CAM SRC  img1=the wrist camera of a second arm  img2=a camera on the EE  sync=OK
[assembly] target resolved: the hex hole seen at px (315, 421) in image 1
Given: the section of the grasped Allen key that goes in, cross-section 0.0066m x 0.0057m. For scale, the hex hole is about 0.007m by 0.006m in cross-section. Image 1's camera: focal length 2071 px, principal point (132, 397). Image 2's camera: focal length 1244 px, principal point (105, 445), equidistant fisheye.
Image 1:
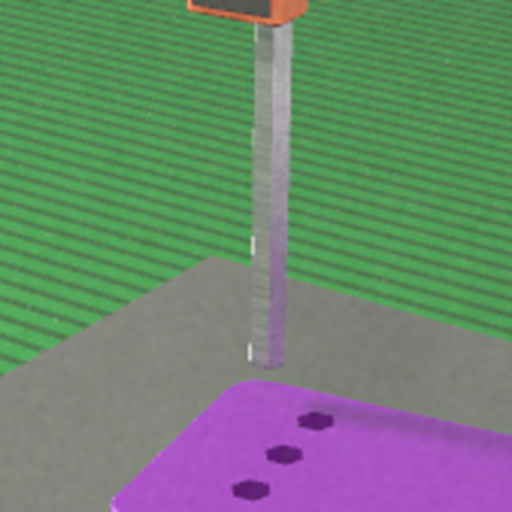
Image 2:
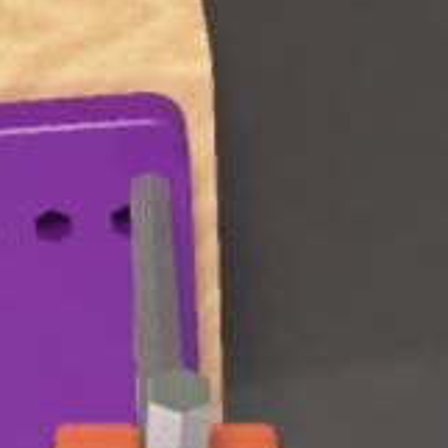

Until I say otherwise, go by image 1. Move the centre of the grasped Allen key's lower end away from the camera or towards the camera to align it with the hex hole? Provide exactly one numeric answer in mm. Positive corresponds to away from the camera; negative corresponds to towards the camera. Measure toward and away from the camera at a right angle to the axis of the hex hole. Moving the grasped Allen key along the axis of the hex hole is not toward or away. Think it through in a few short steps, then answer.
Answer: Image 1: tip at (267, 362), hex hole at (315, 421)
Image 2: tip at (149, 188), hex hole at (130, 221)
Let g be the gap along the axis, d the offset away from image 1's camera, and s the offset to the right in image 1
s ≈ -8.4 mm
In image 1 it looks 9.8 mm out along the axis: 0.88 g + 0.48 d + 0.01 s = 9.8
In image 2 it looks 3.1 mm across the axis (right is positive): 0.9 d + 0.44 s = 3.1
Solving: g = 7.1 mm, d = 7.6 mm
So: -7.6
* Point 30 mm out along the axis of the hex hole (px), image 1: (320, 258)
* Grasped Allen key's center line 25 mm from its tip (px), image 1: (269, 226)
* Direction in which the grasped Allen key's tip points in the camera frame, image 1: [0.01, 0.88, 0.47]
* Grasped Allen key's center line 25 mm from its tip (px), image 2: (154, 282)
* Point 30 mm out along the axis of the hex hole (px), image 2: (133, 334)
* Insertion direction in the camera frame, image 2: [0.00, -0.69, 0.72]
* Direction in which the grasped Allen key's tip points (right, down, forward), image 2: [0.00, -0.69, 0.72]
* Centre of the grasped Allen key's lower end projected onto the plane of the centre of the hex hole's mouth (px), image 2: (148, 164)
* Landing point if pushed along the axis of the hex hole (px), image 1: (266, 399)
